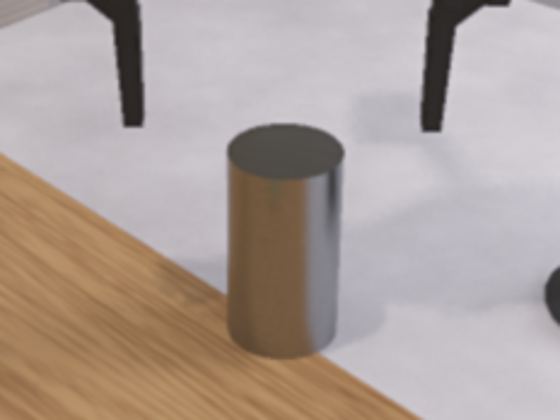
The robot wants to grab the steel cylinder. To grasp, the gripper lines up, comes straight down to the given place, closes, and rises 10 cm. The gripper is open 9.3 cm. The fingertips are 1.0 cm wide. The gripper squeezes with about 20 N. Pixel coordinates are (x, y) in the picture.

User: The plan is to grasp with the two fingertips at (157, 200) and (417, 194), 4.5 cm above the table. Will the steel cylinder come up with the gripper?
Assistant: No.
